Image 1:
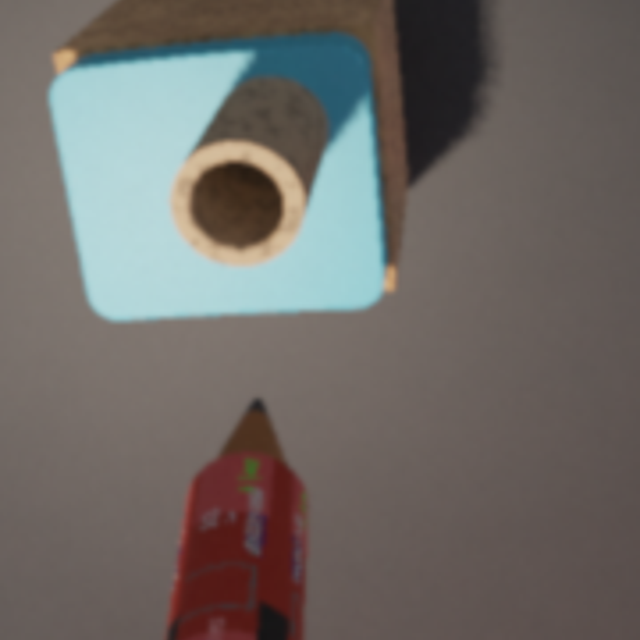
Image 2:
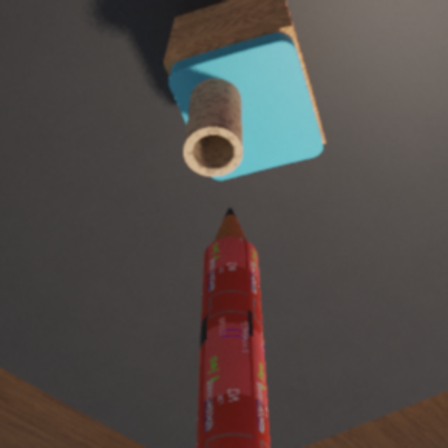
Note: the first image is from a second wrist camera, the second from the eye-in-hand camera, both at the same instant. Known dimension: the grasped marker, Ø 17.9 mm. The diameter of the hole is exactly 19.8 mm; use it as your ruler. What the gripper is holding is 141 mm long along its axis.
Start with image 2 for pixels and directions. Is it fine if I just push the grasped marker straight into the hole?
Not yet. Swing the grasped marker's tail end 5° away from the viewer, pivoting on its leading end. Shift the grasped marker 7.5 mm to the left and 15.5 mm away from the viewer. Then guide it straight in.
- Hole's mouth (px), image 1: (236, 205)
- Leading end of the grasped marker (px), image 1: (257, 401)
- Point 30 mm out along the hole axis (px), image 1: (212, 258)
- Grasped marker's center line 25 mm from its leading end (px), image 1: (249, 482)
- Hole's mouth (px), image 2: (213, 152)
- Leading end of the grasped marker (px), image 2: (230, 209)
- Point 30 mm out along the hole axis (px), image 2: (211, 188)
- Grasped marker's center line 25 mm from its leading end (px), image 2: (230, 248)
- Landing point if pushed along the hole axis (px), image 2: (230, 124)
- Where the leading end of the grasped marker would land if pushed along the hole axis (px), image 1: (301, 257)
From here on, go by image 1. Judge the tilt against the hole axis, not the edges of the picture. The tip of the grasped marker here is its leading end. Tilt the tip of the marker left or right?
Right
